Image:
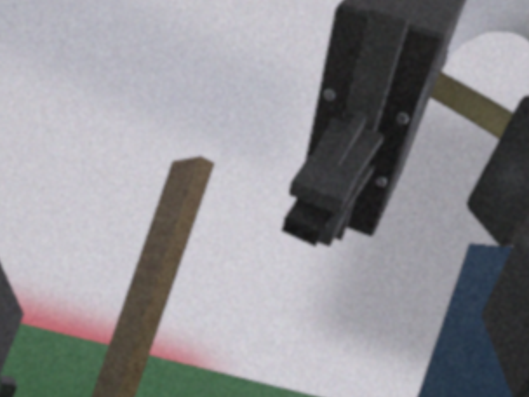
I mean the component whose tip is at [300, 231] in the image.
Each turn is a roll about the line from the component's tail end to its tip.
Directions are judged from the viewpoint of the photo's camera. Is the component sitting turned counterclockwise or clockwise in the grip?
Clockwise
